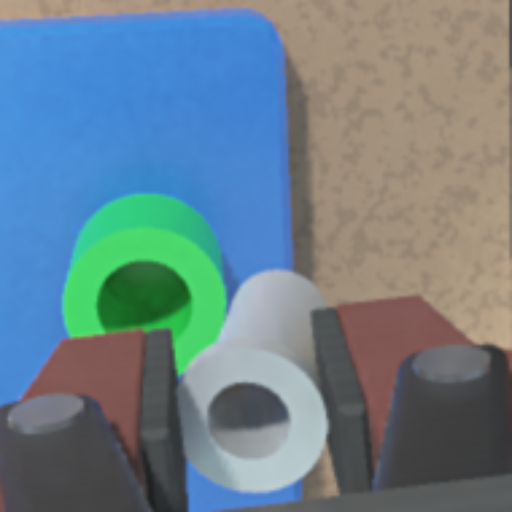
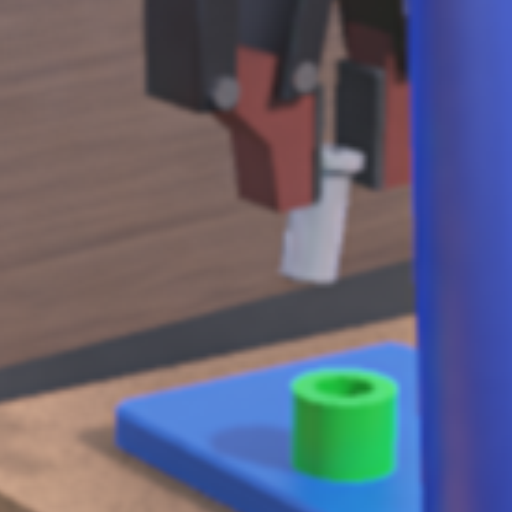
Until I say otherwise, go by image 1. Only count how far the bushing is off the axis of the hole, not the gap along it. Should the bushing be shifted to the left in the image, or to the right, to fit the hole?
It should be shifted to the left.
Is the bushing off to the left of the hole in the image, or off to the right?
It's off to the right.
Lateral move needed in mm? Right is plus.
-12.5 mm
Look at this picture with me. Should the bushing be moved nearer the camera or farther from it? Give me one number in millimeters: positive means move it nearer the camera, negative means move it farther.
-6.5 mm
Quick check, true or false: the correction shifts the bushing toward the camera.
False
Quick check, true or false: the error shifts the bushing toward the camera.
True
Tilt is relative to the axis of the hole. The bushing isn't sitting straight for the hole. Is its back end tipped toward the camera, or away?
Away
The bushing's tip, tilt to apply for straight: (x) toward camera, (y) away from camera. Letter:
y
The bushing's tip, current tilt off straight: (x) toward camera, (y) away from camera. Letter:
x
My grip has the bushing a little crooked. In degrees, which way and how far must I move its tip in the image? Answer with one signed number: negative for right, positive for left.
11°
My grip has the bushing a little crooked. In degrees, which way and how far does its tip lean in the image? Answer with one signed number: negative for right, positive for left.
-11°
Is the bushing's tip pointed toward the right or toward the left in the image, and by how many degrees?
Toward the right, 11°
